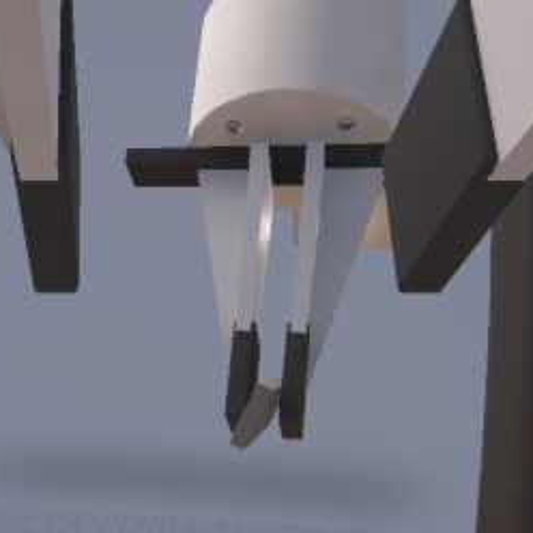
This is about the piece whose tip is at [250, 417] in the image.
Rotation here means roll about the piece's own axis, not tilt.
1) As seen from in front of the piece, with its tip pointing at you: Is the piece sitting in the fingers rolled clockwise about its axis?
yes
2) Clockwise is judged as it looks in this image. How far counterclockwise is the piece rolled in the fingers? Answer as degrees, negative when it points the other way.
-22.2
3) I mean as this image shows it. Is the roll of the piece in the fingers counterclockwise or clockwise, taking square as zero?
clockwise
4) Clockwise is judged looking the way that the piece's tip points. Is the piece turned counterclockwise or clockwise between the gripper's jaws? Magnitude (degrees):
22.2° counterclockwise
